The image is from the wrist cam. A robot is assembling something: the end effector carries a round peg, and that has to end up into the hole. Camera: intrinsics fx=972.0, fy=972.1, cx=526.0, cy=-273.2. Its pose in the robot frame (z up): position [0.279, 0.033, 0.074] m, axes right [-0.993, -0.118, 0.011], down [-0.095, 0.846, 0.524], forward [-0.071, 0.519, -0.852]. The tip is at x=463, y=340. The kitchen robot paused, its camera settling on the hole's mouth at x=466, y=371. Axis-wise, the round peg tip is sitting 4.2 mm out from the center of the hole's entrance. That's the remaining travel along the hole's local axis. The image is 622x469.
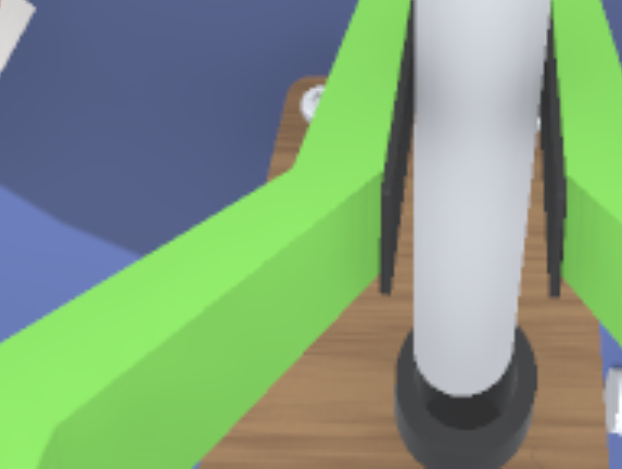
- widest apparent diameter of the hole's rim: 111 px
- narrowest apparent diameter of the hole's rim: 101 px
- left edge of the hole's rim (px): x=416, y=367
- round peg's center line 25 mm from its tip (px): x=471, y=208
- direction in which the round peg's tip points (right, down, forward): [-0.06, 0.85, 0.52]
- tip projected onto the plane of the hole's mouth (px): x=461, y=359
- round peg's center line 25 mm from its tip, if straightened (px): x=475, y=208
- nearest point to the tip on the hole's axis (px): x=468, y=352
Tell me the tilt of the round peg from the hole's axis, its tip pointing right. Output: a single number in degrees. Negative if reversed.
1
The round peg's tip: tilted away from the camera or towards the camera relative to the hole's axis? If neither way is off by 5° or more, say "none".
none
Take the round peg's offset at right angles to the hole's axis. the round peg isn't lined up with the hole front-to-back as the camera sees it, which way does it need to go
forward, toward the camera
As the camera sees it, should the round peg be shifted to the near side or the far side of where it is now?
the near side
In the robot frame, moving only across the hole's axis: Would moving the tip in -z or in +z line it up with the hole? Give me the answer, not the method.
+z
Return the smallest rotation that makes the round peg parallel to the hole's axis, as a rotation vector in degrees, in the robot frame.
[0, 0, -1]
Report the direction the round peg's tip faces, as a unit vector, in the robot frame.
[-0.05, 1.00, 0.00]
